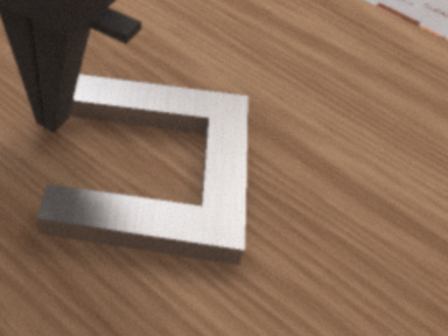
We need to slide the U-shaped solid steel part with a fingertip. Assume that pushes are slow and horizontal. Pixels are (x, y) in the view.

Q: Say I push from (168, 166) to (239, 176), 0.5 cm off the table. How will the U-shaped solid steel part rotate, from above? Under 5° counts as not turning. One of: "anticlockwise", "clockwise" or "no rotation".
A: no rotation
